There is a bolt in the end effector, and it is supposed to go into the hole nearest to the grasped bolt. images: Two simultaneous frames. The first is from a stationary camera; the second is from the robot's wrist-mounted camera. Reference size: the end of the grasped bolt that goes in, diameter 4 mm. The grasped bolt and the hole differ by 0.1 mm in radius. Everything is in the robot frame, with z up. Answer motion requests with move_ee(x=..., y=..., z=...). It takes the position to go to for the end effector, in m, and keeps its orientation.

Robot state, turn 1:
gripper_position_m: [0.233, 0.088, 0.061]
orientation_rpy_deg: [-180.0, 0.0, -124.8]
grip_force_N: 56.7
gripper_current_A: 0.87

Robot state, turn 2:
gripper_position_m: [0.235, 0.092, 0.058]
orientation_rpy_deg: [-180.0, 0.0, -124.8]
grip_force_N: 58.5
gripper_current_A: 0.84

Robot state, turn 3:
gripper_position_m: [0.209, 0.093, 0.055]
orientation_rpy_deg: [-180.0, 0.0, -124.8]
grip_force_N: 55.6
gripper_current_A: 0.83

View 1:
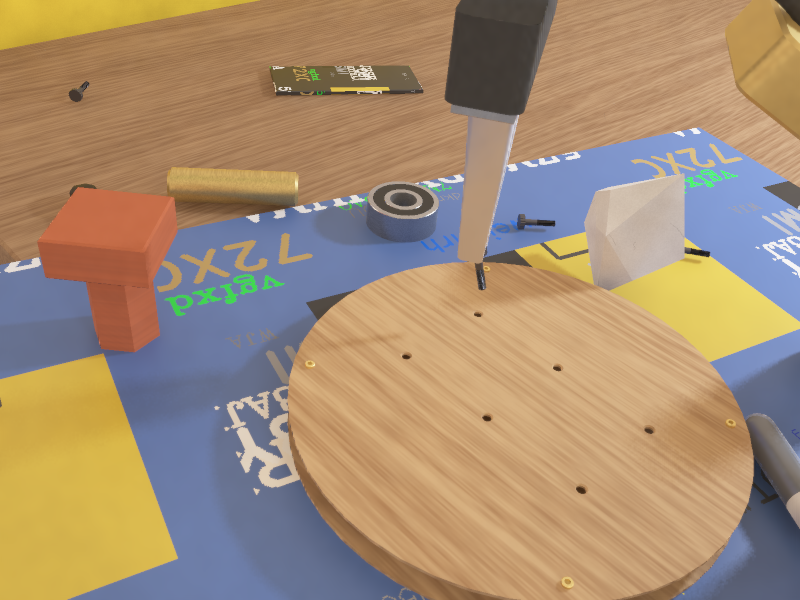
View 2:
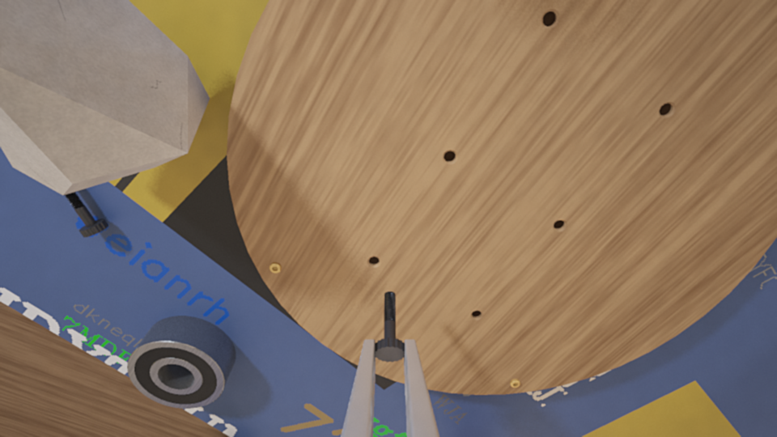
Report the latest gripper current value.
0.83 A
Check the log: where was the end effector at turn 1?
[0.233, 0.088, 0.061]
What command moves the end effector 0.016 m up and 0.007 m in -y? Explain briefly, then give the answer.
Now at [0.209, 0.093, 0.055]
Move by [0.000, -0.007, 0.016]
x: 0.209 + 0.000 = 0.209
y: 0.093 - 0.007 = 0.086
z: 0.055 + 0.016 = 0.071
Final answer: move_ee(x=0.209, y=0.086, z=0.071)
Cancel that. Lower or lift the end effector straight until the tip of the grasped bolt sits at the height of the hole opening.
move_ee(x=0.209, y=0.093, z=0.034)
